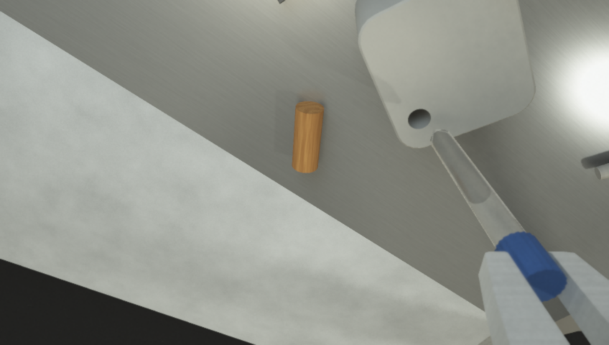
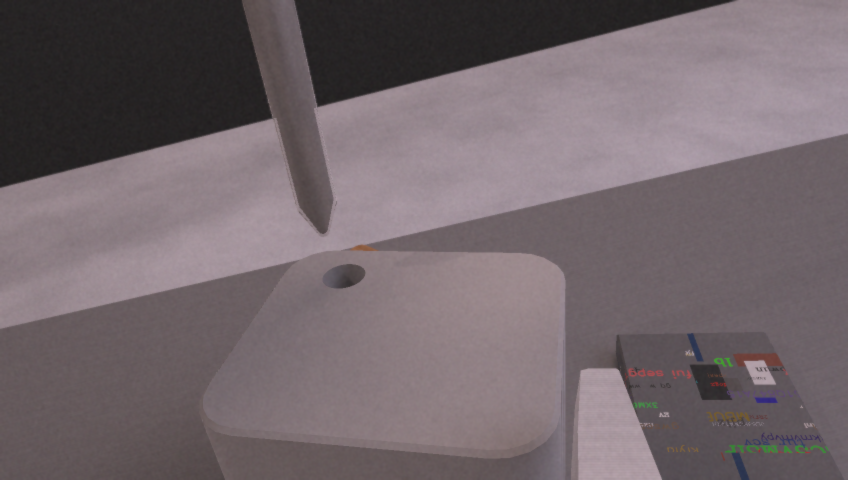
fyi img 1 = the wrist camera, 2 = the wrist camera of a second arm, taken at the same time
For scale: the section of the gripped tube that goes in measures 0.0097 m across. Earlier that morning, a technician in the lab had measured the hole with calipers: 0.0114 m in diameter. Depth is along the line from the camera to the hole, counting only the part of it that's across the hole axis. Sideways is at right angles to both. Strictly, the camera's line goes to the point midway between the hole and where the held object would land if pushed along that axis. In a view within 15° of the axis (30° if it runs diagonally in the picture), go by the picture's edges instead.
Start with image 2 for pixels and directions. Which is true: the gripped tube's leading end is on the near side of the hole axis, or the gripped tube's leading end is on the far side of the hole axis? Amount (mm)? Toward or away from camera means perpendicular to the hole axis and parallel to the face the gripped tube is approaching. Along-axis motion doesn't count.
Near side, 4.3 mm
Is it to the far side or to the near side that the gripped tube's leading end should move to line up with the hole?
Far side
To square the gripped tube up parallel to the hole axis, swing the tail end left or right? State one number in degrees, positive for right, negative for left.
1
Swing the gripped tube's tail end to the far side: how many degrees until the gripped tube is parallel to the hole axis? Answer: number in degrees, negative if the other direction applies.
6
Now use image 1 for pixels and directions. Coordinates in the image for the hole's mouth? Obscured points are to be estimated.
(419, 119)
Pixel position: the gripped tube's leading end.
(435, 131)
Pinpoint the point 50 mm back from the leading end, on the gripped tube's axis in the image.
(475, 189)
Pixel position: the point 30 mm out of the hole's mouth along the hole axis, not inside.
(430, 150)
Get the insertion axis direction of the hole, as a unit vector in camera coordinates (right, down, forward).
[0.08, -0.57, 0.82]
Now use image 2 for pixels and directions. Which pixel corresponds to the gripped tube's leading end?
(323, 233)
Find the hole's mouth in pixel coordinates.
(343, 276)
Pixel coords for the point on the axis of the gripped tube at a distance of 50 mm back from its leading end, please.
(275, 31)
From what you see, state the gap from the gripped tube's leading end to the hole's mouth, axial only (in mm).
15.7 mm
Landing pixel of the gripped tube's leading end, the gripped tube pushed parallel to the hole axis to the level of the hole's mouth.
(335, 286)
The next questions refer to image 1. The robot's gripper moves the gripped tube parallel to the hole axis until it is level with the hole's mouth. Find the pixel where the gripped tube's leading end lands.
(429, 116)
